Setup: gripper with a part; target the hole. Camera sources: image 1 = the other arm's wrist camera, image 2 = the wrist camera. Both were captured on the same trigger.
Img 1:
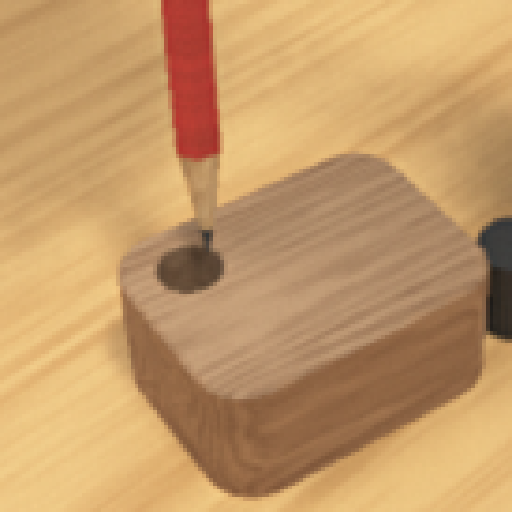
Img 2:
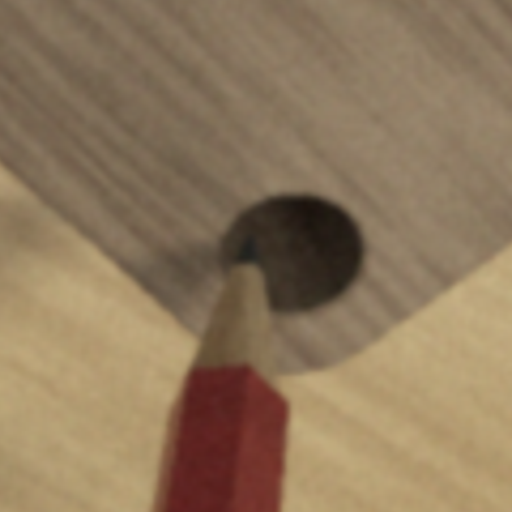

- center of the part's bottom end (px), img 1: (208, 250)
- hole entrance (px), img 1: (190, 267)
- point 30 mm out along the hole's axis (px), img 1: (176, 146)
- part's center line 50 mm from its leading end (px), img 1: (186, 17)
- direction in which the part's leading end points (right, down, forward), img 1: [0.03, 0.85, 0.53]
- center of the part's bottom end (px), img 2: (251, 239)
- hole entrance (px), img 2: (292, 257)
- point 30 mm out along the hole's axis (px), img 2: (331, 480)
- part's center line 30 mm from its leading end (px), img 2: (221, 470)
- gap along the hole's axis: 1.2 mm
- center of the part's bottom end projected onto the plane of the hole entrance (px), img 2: (250, 231)
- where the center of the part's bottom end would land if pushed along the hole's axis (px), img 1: (209, 254)
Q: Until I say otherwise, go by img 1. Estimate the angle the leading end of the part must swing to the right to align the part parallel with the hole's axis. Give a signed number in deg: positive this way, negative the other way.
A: +1
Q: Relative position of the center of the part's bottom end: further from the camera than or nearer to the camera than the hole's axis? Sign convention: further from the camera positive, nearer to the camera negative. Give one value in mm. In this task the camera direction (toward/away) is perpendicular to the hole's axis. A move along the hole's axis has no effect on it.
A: +3.0
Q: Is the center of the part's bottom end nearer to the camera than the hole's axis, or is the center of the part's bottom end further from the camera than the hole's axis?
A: further
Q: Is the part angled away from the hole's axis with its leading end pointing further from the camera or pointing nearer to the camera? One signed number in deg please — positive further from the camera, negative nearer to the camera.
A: -9
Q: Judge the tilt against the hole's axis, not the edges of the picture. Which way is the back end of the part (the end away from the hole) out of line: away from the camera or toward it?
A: Away from the camera
